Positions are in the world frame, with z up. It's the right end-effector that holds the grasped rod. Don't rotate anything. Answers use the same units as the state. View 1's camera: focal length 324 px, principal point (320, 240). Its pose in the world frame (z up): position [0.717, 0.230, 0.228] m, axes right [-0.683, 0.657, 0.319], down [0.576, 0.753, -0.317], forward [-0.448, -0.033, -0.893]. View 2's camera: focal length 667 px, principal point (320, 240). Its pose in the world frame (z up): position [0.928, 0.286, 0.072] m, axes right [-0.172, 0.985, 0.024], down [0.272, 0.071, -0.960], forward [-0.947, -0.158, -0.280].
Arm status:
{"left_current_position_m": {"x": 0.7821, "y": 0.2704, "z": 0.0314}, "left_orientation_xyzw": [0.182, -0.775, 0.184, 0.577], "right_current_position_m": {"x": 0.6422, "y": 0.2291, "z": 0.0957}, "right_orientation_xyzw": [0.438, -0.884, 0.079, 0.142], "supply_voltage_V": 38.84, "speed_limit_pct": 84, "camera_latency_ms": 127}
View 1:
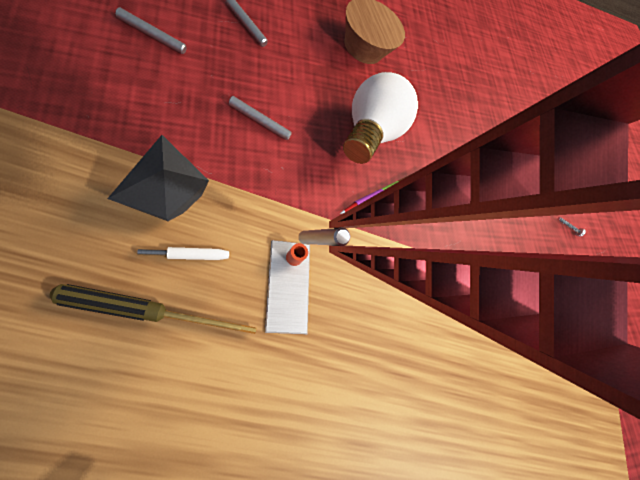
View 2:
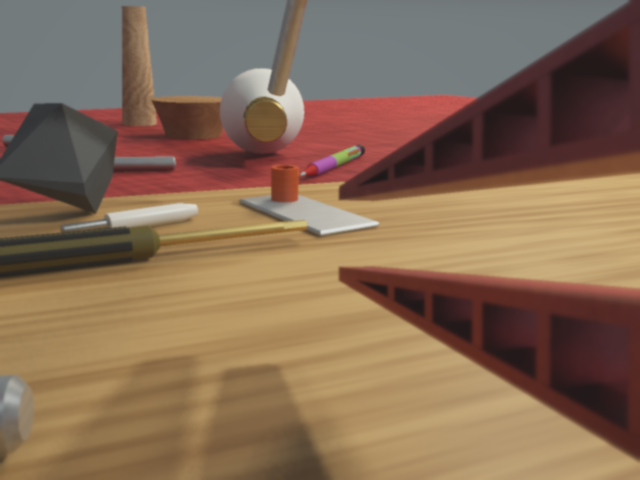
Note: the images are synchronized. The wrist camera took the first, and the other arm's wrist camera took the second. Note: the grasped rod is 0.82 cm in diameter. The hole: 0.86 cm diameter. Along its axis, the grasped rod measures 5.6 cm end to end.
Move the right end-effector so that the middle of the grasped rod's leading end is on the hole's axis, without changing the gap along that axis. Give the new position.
{"x": 0.6367, "y": 0.2324, "z": 0.0957}
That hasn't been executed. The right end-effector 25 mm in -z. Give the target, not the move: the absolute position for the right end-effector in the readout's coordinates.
{"x": 0.6422, "y": 0.2291, "z": 0.0707}
